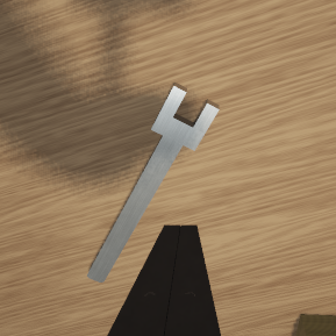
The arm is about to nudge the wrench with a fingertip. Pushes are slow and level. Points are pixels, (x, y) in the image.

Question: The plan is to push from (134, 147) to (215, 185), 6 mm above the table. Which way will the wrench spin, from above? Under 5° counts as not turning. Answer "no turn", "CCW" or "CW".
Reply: CW

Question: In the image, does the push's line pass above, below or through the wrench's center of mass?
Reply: Above it

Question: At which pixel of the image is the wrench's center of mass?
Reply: (145, 188)
